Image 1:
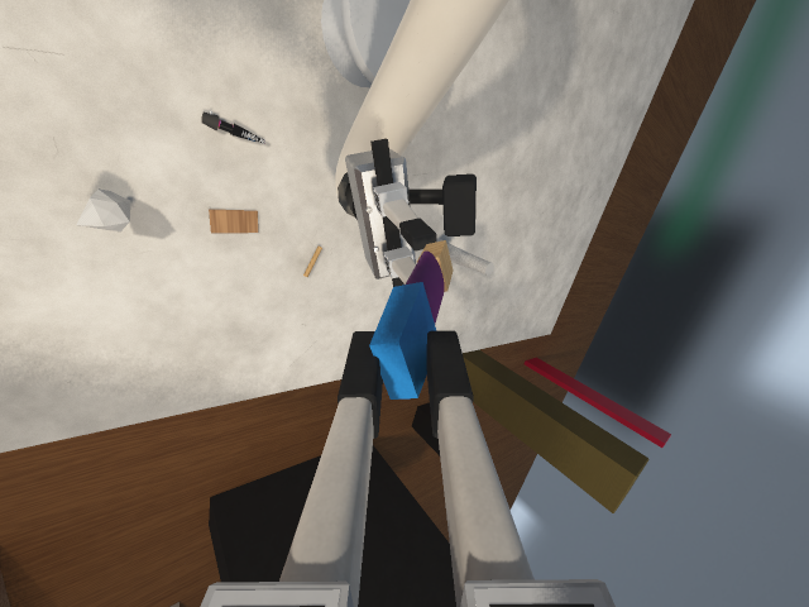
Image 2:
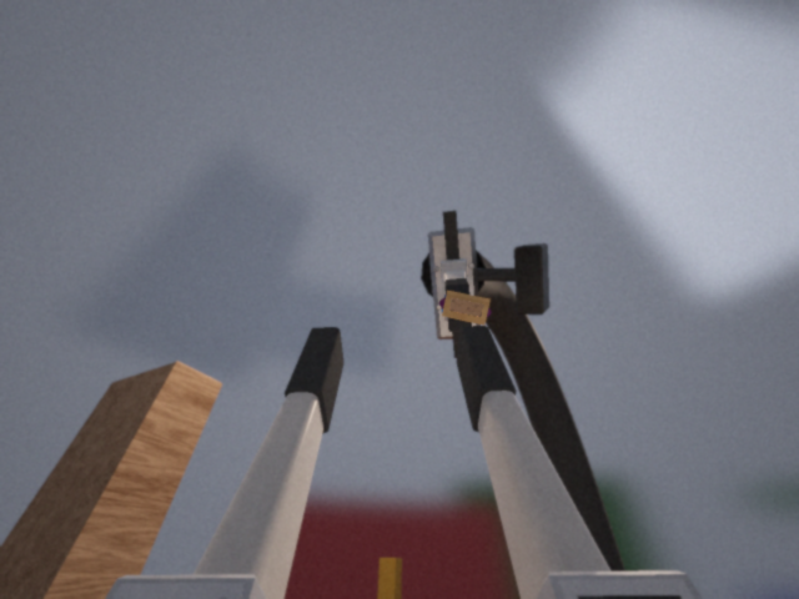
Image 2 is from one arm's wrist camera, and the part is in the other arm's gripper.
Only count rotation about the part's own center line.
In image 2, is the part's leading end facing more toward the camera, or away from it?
toward
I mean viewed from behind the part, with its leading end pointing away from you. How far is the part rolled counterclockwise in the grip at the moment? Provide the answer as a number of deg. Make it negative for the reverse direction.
+16.1
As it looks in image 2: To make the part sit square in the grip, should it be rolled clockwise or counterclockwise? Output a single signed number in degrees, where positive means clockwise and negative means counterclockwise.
-16.1
